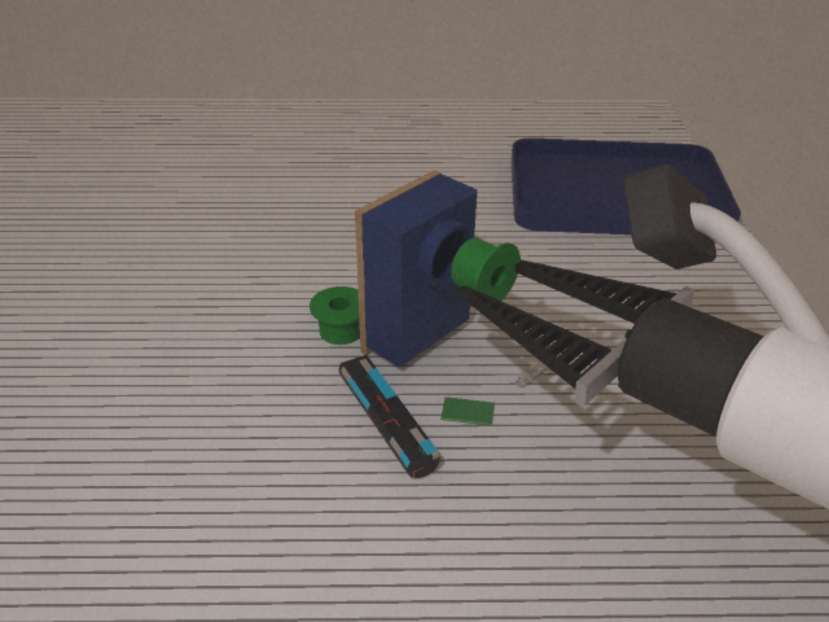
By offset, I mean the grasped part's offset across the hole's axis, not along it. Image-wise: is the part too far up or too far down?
Too far up
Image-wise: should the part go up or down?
Down
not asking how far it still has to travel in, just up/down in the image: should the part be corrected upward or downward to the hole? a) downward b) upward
a
